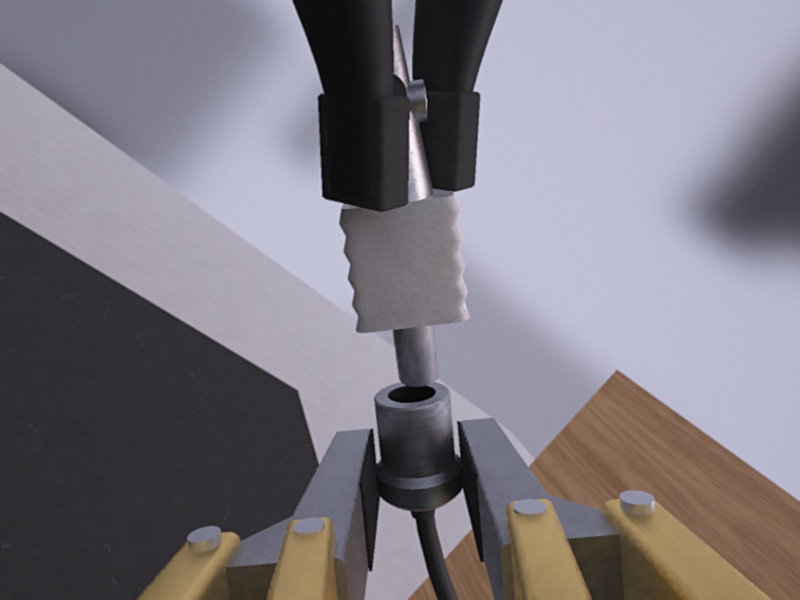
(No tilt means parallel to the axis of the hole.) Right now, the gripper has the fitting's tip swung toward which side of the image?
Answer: Right
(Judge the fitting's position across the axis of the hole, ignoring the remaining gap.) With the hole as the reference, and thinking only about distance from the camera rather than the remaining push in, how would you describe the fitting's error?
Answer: Further from the camera than the target
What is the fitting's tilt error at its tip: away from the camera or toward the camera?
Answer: The tip is off by 8.4° away from the camera.
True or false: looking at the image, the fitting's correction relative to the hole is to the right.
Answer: False
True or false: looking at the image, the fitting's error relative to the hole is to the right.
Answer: True
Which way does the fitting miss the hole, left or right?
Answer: right
